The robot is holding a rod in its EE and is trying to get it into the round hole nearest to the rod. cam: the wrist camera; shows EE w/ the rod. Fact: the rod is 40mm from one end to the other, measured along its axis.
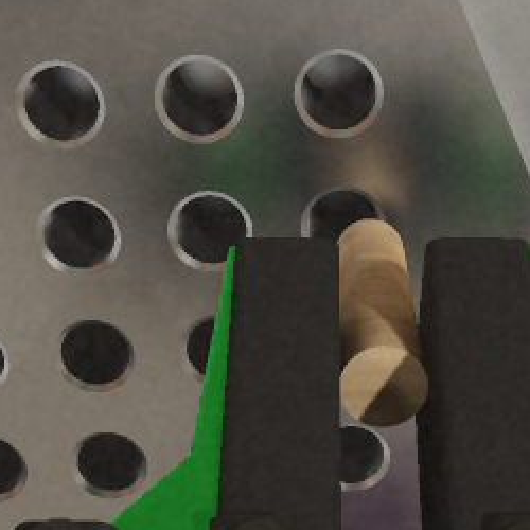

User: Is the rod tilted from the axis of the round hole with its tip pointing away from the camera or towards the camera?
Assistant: away
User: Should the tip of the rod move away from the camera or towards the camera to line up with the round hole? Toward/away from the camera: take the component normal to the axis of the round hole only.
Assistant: towards
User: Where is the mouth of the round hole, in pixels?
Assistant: (343, 227)
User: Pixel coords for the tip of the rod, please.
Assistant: (369, 251)
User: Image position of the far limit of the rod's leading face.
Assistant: (371, 283)
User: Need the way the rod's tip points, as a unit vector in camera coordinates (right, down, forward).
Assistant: [0.01, -0.40, 0.92]
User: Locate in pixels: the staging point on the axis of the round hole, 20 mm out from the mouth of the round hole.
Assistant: (345, 289)
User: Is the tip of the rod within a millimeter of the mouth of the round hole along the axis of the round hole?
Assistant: no
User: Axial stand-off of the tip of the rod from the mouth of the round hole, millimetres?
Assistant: 5 mm
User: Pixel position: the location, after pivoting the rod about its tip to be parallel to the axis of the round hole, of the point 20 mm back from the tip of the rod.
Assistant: (375, 319)
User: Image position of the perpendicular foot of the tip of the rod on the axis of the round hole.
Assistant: (343, 240)
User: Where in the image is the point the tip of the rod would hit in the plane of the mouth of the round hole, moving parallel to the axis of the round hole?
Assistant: (368, 237)
